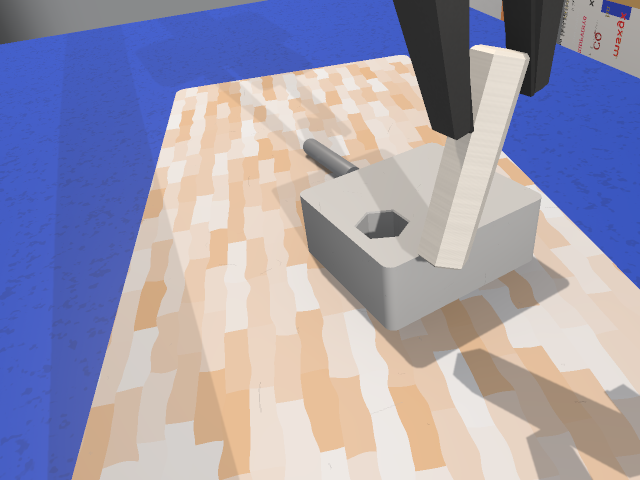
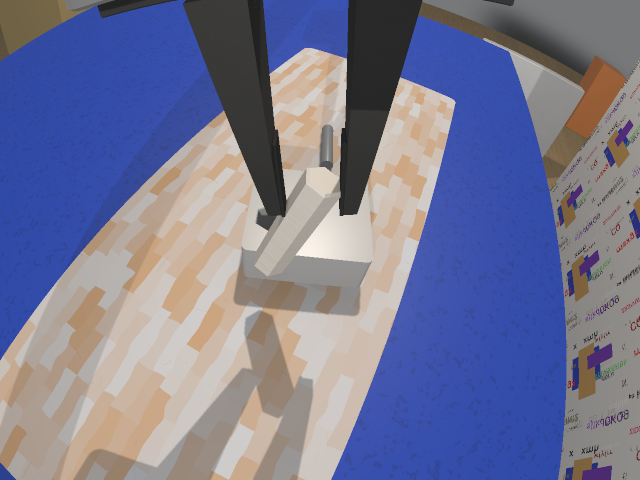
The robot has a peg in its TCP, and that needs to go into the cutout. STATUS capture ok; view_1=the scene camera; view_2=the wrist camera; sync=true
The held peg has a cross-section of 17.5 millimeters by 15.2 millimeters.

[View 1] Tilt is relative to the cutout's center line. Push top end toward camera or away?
toward
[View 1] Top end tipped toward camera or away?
away
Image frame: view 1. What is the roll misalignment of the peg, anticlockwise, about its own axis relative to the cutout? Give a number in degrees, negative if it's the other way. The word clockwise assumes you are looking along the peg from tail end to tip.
1.9
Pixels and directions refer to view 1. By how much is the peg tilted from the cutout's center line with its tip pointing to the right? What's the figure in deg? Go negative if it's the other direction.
-13.6
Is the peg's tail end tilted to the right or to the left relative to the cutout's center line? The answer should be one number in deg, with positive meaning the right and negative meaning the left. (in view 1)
13.6
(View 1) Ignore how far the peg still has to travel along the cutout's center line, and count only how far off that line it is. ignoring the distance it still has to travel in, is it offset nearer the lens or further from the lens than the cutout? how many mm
nearer the lens, 25.3 mm
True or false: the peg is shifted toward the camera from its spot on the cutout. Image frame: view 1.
True
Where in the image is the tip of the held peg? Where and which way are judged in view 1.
(441, 259)
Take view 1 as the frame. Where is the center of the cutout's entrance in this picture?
(382, 223)
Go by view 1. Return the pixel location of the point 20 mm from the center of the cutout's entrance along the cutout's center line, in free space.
(379, 177)
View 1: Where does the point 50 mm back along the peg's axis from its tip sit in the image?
(484, 109)
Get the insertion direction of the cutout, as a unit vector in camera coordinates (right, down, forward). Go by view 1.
[0.11, 0.81, 0.57]
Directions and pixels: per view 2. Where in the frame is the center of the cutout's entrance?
(272, 217)
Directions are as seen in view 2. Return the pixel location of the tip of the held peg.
(268, 263)
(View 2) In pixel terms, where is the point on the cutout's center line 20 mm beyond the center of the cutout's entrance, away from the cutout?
(273, 194)
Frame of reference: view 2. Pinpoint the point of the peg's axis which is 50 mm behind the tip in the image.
(307, 205)
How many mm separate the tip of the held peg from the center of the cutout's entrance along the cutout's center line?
2.1 mm
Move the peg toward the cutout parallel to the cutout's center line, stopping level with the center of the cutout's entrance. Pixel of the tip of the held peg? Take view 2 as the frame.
(268, 265)
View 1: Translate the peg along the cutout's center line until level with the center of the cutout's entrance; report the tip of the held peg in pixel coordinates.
(441, 264)
